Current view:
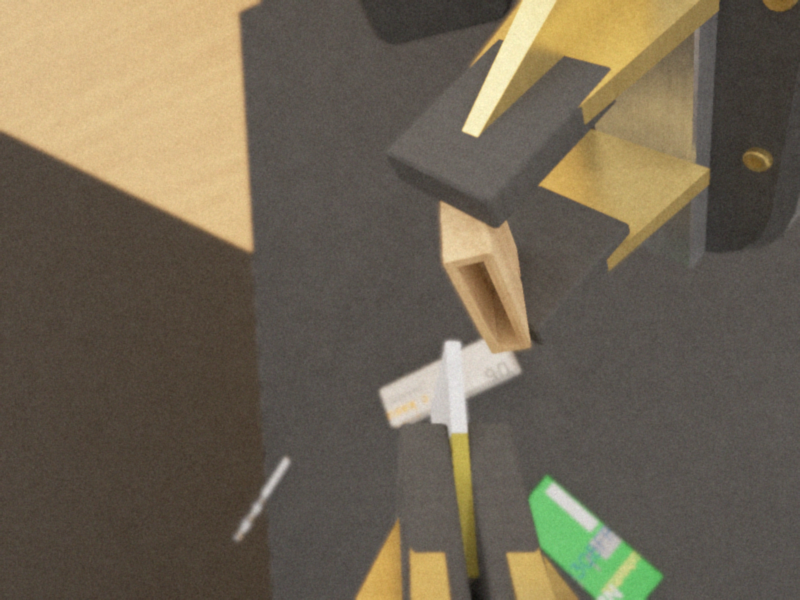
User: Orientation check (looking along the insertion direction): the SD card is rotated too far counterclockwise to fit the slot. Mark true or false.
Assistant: False
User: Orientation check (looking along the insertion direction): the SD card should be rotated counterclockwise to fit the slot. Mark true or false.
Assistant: True
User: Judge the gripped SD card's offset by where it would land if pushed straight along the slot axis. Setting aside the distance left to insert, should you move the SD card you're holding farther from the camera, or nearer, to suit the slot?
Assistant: Nearer
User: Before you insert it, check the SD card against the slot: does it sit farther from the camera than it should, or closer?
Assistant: Farther
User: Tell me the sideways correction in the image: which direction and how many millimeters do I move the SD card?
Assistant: Right, 8.6 mm
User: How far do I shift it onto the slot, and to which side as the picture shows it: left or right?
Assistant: 8.6 mm to the right
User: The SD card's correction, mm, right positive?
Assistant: 8.6 mm
